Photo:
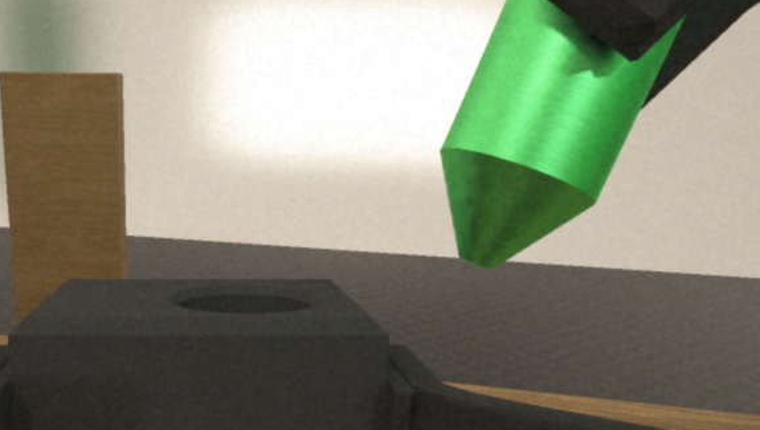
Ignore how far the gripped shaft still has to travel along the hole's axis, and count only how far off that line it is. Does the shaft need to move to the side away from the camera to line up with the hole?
Yes
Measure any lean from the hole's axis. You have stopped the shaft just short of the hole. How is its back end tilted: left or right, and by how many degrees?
Right, 21°
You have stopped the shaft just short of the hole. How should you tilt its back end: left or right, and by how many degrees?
Left, 21°
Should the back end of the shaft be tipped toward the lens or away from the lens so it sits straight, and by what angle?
Toward the lens, 7°
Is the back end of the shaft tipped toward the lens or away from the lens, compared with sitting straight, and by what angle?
Away from the lens, 7°
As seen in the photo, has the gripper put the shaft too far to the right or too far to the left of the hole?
It has put it too far to the right.
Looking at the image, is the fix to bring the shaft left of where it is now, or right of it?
The fix is to bring it left.
